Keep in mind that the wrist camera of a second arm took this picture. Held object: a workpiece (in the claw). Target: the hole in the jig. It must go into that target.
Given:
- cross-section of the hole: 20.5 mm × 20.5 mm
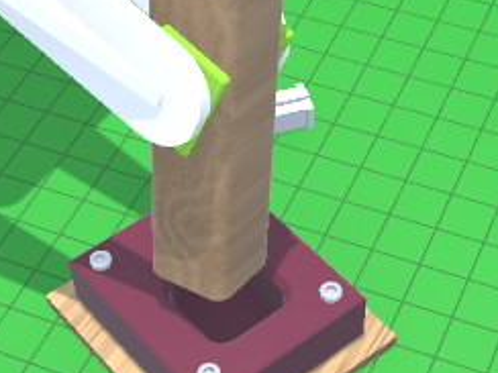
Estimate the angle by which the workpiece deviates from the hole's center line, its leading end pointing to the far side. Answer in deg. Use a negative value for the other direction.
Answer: -13
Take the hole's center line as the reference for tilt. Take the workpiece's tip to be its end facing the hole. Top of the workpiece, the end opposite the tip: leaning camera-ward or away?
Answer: Away
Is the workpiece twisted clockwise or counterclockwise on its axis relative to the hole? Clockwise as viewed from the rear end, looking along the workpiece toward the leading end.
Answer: Counterclockwise
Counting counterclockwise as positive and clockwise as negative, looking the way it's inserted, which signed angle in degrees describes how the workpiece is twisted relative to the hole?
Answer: 18°
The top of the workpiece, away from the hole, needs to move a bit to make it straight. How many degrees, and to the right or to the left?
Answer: 6° to the left
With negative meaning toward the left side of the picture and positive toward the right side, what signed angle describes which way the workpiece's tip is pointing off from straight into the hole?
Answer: -6°
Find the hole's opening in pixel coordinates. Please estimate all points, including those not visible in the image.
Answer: (226, 291)
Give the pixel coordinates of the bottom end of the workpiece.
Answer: (209, 268)
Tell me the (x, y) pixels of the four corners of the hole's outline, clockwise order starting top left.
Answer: (161, 287), (234, 241), (291, 296), (217, 345)
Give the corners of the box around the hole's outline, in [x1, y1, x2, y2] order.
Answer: [161, 241, 291, 345]
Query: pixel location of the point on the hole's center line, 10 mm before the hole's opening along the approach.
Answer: (223, 262)
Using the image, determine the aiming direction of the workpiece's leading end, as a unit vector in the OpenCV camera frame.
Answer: [-0.05, 0.73, 0.68]
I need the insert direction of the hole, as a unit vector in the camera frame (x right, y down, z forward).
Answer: [0.03, 0.56, 0.83]
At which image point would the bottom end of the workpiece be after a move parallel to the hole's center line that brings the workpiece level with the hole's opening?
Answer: (212, 289)
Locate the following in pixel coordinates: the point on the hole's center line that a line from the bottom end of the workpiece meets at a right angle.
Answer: (224, 270)
